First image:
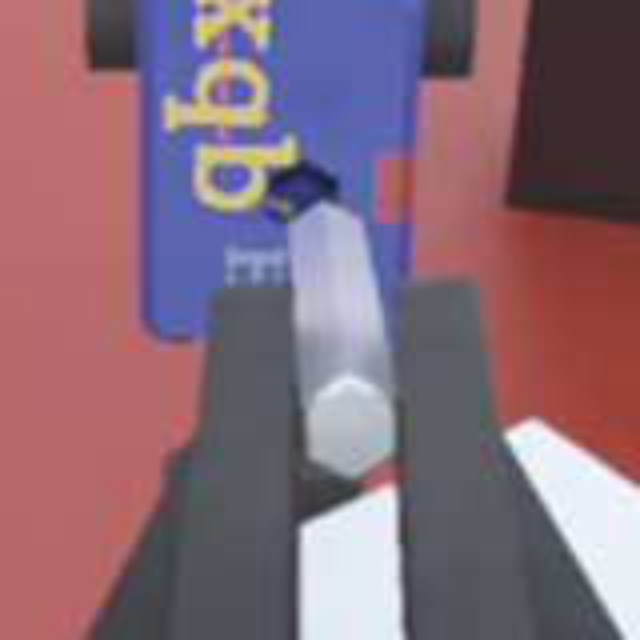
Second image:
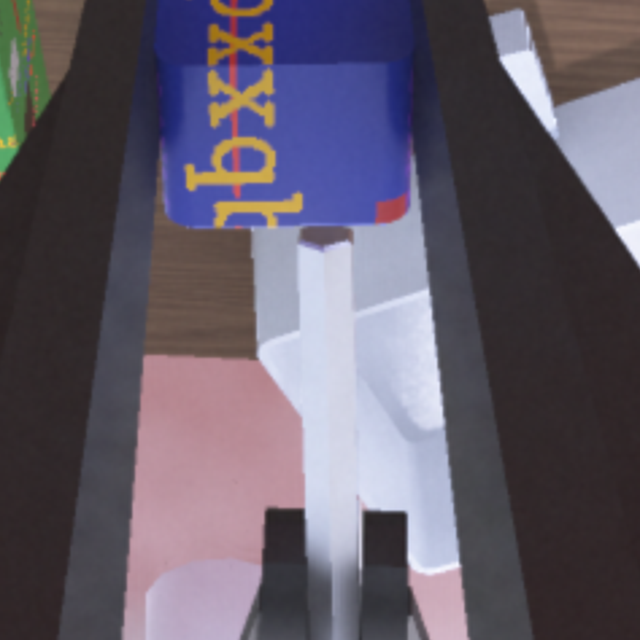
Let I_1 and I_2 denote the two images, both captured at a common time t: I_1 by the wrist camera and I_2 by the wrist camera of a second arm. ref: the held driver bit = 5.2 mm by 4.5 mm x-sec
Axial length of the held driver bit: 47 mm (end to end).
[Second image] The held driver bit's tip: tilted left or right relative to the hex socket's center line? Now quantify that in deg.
Left, 1.0°
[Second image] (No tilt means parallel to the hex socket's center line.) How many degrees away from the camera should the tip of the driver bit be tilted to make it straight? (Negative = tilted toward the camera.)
-13.8°
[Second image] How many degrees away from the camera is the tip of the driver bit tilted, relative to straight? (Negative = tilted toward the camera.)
13.8°
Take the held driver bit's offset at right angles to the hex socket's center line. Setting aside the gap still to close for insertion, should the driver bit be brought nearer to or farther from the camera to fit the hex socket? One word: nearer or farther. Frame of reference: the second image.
farther
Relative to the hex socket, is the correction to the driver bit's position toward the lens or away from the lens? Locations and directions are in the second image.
Away from the lens
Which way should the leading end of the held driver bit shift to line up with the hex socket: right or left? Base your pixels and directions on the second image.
Left
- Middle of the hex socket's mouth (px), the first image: [301, 197]
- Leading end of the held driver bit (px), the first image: [325, 241]
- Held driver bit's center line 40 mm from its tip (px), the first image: [346, 396]
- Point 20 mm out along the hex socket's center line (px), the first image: [301, 331]
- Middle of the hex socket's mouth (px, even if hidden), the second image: [306, 107]
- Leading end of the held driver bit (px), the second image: [325, 233]
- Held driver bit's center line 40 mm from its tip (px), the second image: [335, 629]
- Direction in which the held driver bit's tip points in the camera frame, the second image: [-0.03, -0.95, -0.30]
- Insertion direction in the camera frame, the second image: [-0.02, -0.85, -0.52]
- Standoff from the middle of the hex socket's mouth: 12 mm
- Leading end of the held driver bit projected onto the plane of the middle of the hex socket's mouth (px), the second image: [325, 123]
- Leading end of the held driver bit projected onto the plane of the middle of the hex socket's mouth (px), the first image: [324, 167]
